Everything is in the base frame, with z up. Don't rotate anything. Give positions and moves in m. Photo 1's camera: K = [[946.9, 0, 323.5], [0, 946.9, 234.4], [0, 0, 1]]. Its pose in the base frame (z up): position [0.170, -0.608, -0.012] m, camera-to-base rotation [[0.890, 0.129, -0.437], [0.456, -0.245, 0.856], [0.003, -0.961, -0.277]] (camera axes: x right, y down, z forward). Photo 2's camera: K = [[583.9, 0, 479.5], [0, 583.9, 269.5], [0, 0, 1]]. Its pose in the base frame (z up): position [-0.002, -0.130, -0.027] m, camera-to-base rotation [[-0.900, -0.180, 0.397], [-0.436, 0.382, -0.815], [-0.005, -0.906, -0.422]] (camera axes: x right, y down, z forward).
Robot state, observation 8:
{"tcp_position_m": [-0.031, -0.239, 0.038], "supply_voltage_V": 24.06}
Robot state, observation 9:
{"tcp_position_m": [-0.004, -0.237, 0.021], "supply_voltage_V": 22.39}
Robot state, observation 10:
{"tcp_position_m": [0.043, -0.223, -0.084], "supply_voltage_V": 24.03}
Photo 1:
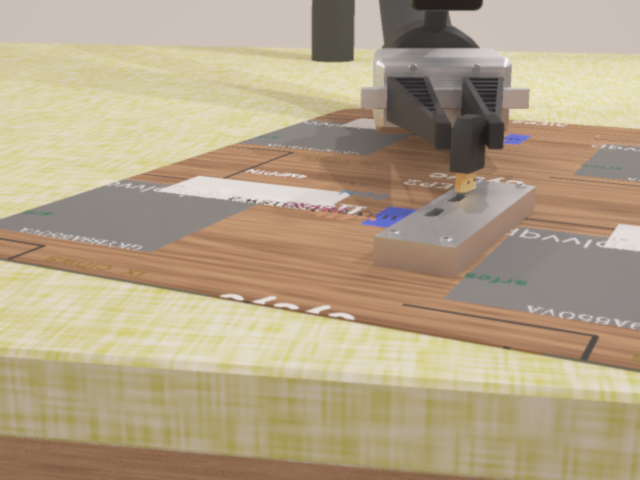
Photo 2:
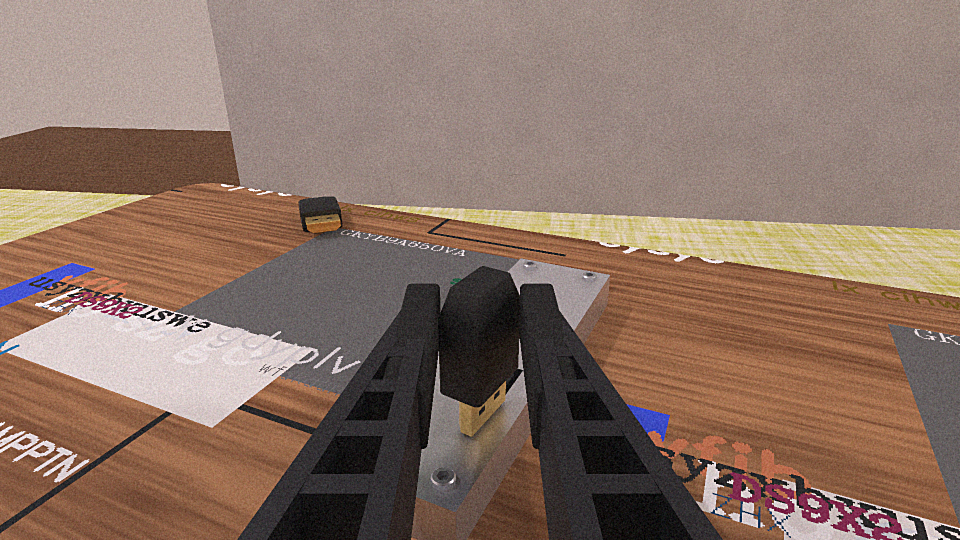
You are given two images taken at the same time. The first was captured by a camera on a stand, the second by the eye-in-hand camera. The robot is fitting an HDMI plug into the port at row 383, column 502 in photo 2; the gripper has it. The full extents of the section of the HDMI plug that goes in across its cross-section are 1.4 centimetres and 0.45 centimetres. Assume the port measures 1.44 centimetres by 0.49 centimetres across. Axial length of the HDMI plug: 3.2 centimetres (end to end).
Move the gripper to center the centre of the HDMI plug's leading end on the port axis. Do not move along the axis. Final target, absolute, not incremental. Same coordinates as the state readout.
[0.044, -0.236, -0.084]

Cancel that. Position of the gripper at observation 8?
[-0.031, -0.239, 0.038]
